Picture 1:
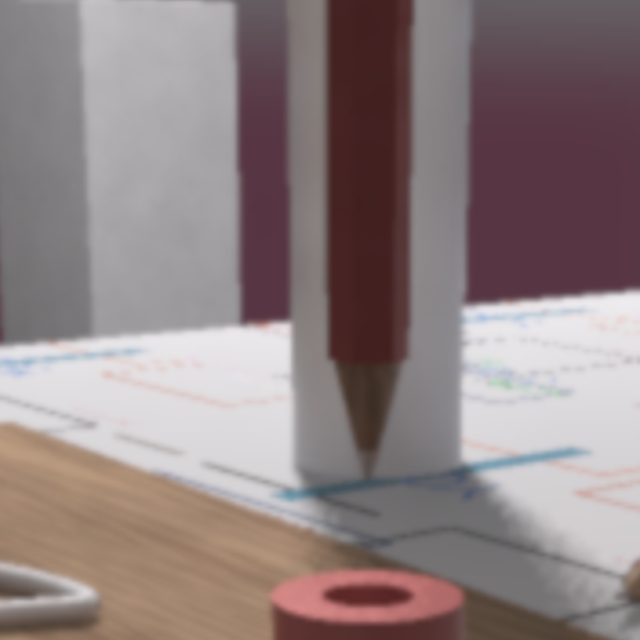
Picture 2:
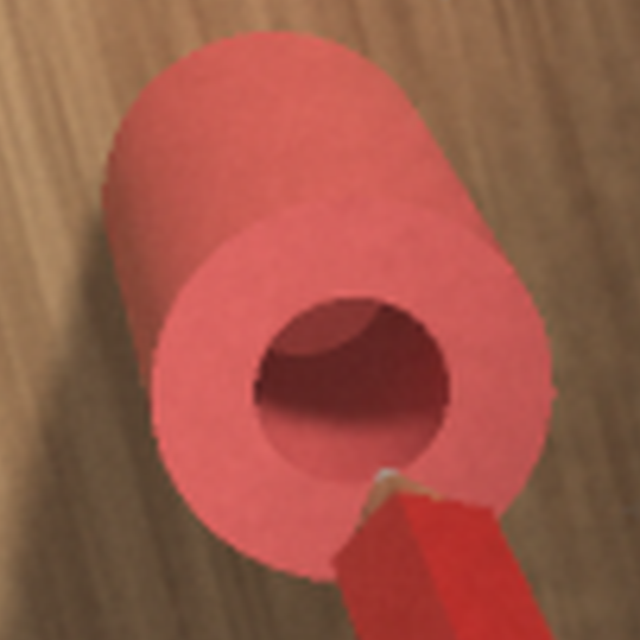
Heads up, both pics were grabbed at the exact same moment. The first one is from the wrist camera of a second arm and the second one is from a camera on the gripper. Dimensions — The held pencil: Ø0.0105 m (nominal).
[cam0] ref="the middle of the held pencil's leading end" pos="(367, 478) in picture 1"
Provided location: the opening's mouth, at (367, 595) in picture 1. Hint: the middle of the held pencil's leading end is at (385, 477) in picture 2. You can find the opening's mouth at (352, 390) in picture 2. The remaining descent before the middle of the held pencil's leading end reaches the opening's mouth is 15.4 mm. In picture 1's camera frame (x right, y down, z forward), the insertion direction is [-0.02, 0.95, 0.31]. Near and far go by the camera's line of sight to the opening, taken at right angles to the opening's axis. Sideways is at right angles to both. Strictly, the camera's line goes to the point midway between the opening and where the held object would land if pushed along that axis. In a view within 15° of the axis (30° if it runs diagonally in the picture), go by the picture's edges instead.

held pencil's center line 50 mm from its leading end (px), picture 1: (369, 67)
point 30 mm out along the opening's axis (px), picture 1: (368, 364)
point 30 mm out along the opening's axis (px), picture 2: (425, 567)
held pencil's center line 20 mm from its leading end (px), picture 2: (438, 609)
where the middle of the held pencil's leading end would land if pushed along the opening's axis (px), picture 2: (349, 392)
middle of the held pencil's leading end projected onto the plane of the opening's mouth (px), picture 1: (367, 595)
